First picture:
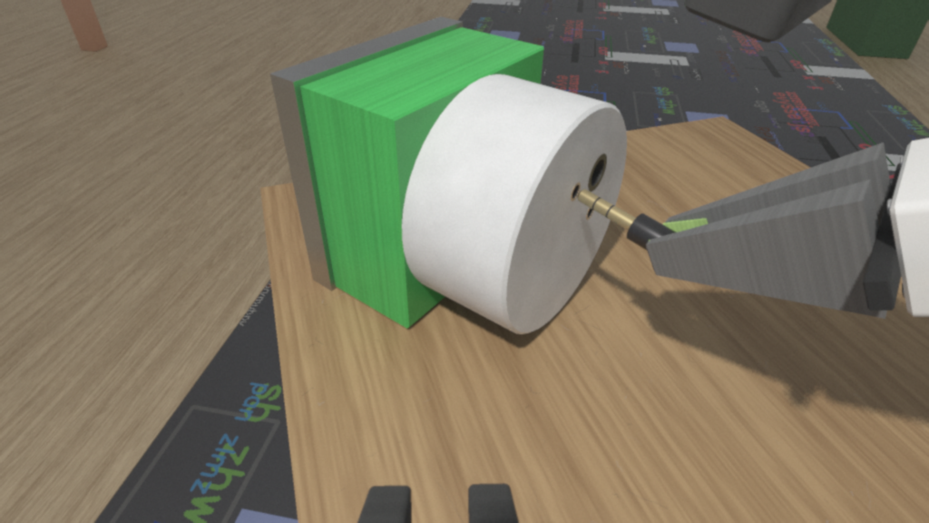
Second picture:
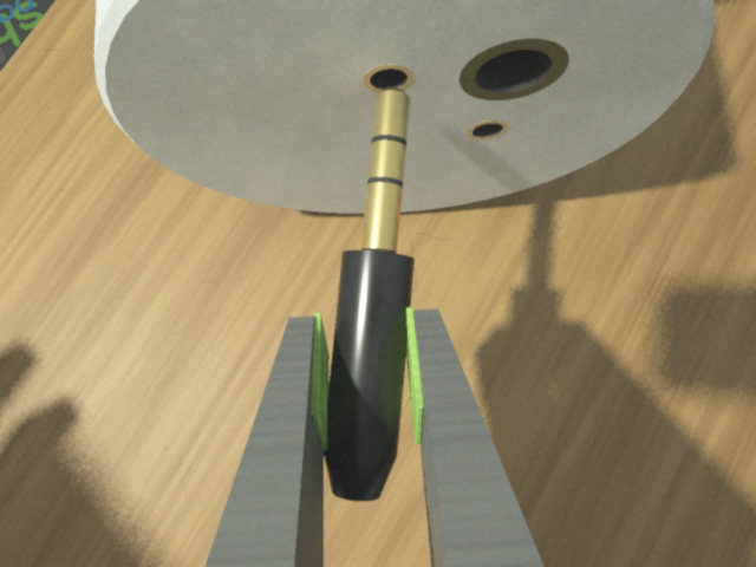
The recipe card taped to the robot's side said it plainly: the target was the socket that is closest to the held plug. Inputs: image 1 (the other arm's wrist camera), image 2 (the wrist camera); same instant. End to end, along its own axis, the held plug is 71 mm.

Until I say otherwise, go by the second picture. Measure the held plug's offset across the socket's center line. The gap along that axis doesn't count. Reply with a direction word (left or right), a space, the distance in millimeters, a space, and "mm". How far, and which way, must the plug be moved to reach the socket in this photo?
left 0.7 mm
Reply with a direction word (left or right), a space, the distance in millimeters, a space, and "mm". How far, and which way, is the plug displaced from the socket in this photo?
right 0.7 mm
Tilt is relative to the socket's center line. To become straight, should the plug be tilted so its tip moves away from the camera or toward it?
It should be tilted so its tip moves away from the camera.
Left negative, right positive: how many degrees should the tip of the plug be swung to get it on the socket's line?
-9°
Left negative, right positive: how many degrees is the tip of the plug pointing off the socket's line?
9°
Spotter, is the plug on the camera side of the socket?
No
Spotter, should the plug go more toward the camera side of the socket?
Yes
